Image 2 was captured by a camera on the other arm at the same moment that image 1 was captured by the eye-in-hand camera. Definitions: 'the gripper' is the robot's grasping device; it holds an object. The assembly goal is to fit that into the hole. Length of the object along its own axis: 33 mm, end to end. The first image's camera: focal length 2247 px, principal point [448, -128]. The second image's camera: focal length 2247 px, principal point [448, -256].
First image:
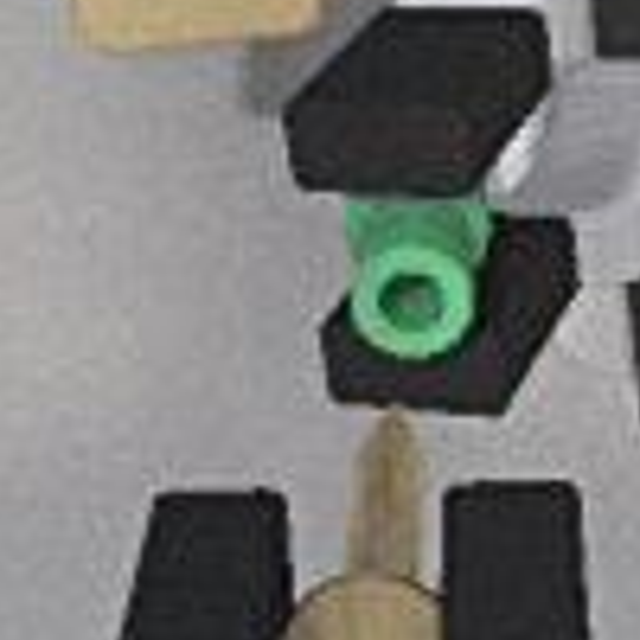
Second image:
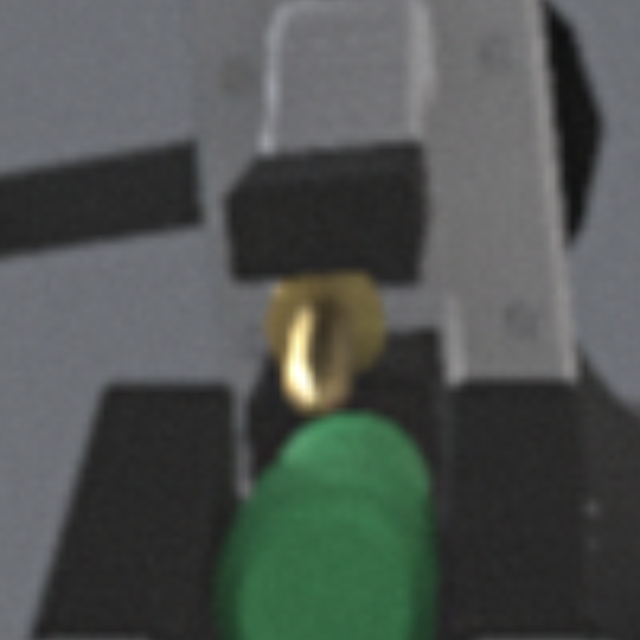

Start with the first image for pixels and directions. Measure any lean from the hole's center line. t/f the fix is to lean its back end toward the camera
false
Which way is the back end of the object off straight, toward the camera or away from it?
Toward the camera, by 3°.
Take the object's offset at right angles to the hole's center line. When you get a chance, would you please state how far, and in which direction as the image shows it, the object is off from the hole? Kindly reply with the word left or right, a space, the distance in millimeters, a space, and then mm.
left 0.7 mm
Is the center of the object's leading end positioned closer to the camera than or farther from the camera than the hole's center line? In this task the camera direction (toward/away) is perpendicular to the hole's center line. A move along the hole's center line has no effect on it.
Closer
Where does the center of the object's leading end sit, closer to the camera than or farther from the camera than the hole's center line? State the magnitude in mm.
4.6 mm closer
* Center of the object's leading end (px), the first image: [396, 406]
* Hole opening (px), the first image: [411, 301]
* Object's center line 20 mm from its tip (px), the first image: [382, 547]
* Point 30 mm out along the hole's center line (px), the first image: [399, 493]
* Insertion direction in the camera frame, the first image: [0.01, -0.30, 0.95]
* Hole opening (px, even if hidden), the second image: [351, 492]
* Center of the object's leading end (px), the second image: [315, 407]
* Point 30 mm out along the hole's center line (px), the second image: [375, 390]
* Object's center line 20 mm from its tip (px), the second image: [322, 352]
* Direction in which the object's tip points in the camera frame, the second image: [0.03, -0.05, -1.00]
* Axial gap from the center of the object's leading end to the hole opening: 25.2 mm
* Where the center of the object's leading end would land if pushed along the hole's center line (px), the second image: [286, 495]
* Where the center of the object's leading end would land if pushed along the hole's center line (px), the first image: [406, 255]
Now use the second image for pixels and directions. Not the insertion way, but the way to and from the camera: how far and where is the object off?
1.5 mm too far from the camera
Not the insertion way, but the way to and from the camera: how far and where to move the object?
1.5 mm closer to the camera
